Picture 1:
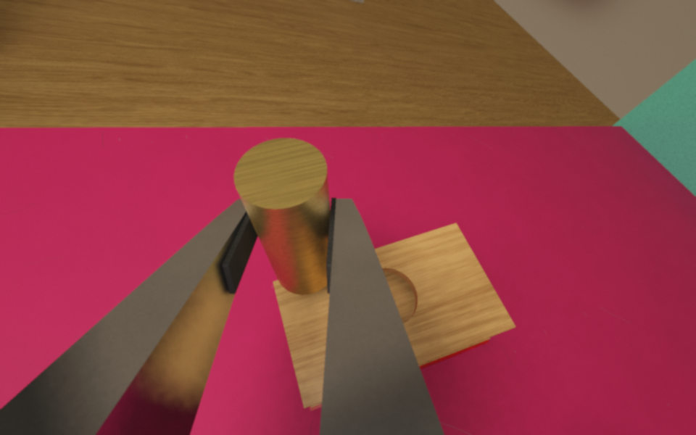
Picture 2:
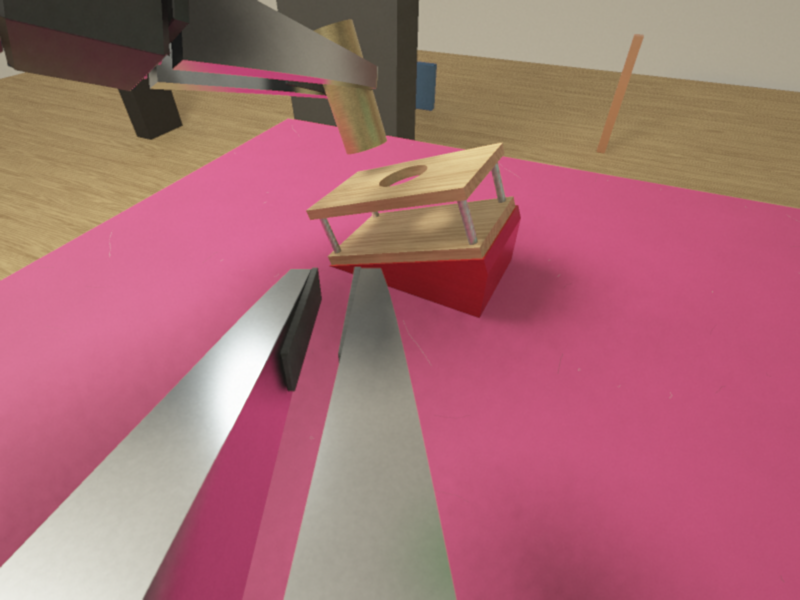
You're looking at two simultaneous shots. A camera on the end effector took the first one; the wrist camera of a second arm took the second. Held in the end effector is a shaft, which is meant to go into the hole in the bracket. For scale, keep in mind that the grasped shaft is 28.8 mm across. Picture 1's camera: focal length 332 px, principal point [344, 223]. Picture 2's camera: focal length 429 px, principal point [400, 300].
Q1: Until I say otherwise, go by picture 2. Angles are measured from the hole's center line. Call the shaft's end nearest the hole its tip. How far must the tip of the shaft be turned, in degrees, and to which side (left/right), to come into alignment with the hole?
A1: 3 degrees, right
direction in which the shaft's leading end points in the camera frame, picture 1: [0.01, 0.53, 0.85]
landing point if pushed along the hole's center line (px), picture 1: [308, 277]
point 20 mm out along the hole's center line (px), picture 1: [391, 284]

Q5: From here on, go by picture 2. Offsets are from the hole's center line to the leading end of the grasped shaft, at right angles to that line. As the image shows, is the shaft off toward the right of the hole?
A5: No

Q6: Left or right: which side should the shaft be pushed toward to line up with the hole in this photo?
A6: right
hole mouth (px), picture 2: [402, 175]
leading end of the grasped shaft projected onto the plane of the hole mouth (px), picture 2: [375, 169]
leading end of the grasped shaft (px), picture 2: [366, 147]
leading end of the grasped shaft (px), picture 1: [305, 266]
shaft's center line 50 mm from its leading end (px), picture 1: [290, 208]

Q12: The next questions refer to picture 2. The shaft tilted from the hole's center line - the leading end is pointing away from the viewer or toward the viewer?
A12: toward
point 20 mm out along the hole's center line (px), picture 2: [391, 143]
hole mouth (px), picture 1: [387, 296]
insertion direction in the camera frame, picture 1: [0.01, 0.48, 0.88]
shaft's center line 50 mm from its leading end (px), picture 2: [341, 65]

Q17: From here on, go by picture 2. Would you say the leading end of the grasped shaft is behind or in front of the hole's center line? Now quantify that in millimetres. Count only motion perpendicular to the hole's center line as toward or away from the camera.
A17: behind, 39.5 mm
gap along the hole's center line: 16.1 mm

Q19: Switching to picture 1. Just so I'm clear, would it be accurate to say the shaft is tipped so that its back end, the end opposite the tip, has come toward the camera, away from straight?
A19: No

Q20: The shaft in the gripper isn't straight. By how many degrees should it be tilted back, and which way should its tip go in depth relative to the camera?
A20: 4°, tip away from the camera
